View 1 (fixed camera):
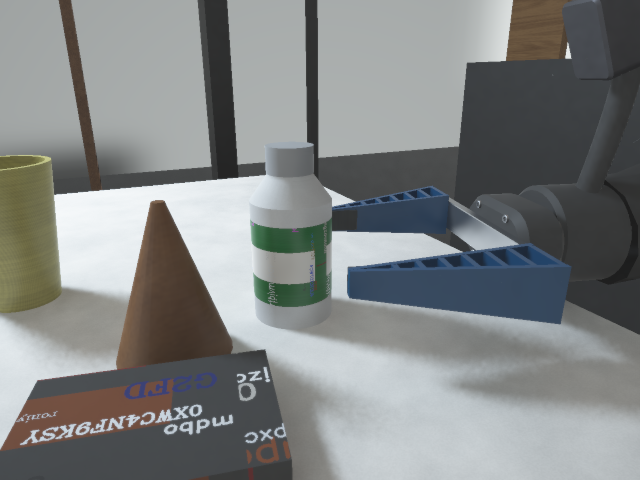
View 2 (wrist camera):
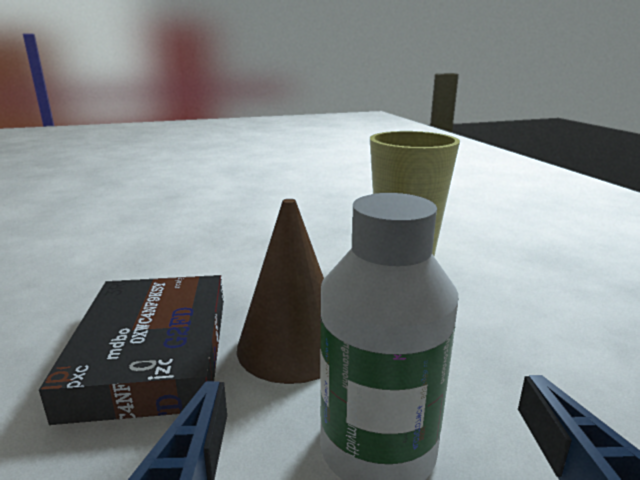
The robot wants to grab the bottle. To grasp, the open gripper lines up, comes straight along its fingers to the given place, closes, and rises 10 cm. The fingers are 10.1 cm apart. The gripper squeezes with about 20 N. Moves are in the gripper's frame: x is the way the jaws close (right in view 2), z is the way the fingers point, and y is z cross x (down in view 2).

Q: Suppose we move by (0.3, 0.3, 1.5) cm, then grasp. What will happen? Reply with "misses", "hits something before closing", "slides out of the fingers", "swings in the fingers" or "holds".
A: holds
